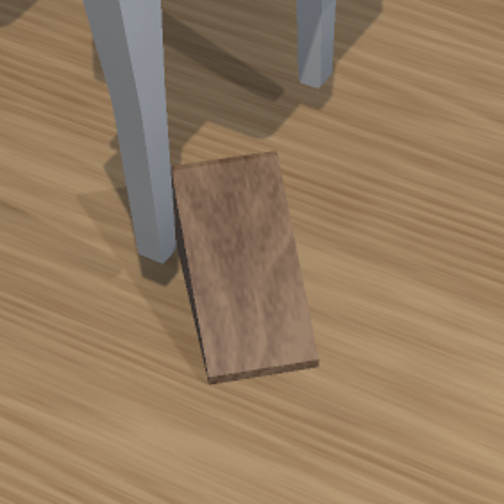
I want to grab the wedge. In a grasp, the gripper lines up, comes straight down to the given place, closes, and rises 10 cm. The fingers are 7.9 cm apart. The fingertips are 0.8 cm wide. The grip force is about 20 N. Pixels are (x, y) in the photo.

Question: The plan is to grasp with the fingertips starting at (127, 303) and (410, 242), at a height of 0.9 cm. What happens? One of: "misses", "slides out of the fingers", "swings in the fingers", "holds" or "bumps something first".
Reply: holds
